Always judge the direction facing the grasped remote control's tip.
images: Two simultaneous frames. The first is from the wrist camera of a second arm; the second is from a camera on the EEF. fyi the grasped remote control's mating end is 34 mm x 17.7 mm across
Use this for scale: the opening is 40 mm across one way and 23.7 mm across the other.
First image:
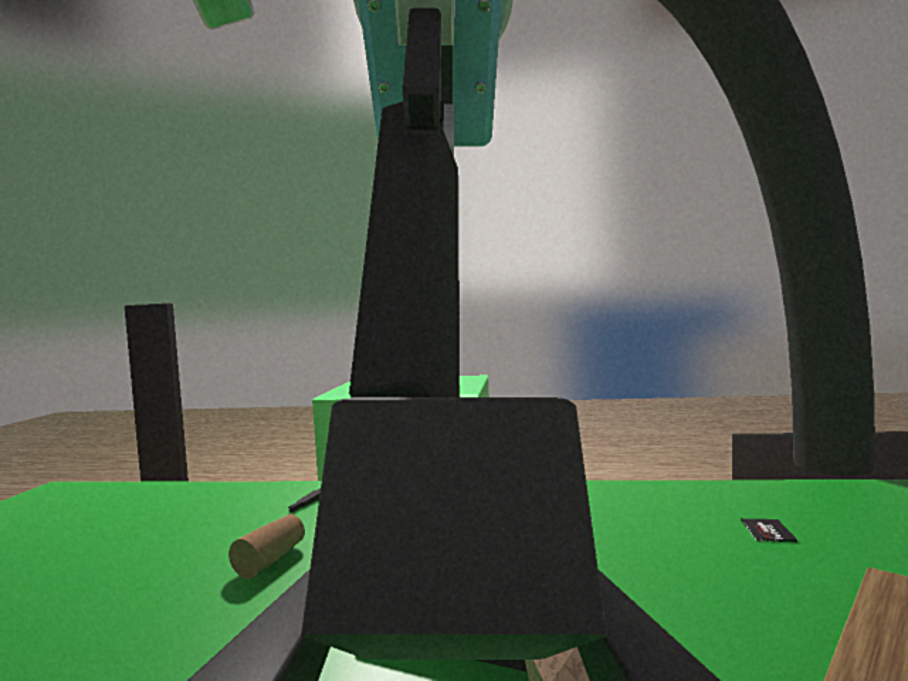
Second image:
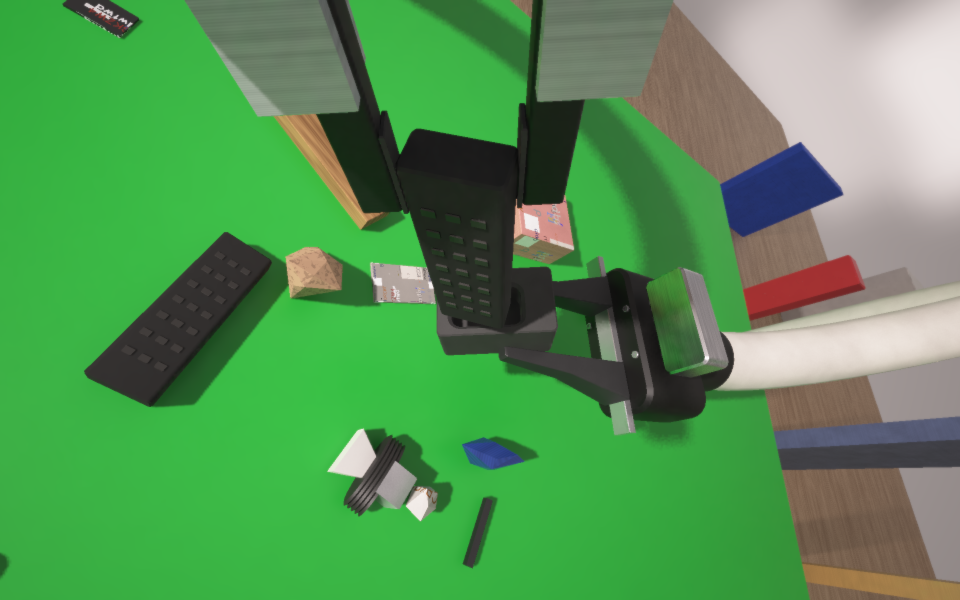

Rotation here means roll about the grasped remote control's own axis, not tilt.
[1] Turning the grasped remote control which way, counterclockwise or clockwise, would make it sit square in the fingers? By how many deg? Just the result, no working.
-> Clockwise, 18.0°
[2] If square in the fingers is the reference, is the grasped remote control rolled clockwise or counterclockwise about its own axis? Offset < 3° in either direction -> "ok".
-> Counterclockwise
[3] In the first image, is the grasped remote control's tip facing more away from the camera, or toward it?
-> Toward
